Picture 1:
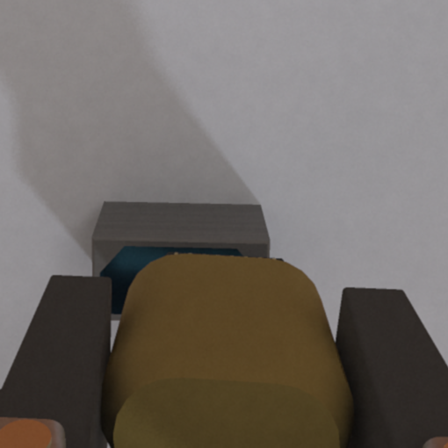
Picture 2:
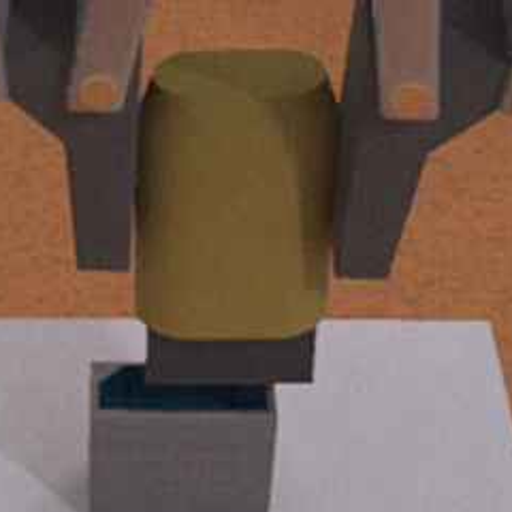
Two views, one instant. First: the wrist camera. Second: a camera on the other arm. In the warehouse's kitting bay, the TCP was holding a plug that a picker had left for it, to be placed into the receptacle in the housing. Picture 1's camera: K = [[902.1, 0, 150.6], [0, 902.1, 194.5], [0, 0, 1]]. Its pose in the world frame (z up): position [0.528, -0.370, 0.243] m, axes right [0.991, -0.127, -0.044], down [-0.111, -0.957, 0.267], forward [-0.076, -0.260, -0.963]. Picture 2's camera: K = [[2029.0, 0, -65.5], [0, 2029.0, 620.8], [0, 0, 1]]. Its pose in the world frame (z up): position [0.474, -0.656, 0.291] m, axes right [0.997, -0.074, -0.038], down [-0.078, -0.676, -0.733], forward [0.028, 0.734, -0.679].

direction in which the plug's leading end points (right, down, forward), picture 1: [0.07, -0.24, 0.97]
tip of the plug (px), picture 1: [223, 288]
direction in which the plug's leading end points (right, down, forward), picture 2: [0.06, 0.75, 0.66]
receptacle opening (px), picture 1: [179, 281]
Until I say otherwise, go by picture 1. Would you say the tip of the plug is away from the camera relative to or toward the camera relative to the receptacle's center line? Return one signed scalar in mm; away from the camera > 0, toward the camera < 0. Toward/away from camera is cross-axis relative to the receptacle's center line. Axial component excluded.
0
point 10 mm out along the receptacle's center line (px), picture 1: [178, 307]
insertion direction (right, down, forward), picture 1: [0.04, -0.27, 0.96]
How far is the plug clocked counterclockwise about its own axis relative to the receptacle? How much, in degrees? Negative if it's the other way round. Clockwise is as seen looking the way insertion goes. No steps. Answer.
-1.5
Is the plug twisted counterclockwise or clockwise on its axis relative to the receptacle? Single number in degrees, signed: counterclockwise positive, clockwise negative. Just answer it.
-1.5
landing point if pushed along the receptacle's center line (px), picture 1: [222, 279]
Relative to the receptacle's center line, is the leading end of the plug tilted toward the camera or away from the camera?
away
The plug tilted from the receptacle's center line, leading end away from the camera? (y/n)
yes
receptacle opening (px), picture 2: [182, 387]
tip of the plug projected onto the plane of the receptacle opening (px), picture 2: [226, 385]
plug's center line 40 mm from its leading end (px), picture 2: [237, 109]
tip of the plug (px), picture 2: [228, 364]
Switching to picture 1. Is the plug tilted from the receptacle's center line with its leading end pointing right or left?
right
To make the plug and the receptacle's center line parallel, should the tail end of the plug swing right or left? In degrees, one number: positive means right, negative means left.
1.5
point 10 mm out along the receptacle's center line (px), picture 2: [185, 330]
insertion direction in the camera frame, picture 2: [0.04, 0.73, 0.68]
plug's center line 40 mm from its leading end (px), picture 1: [225, 417]
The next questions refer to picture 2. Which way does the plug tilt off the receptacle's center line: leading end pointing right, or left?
right
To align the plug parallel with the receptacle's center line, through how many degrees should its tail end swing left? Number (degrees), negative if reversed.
-1.7
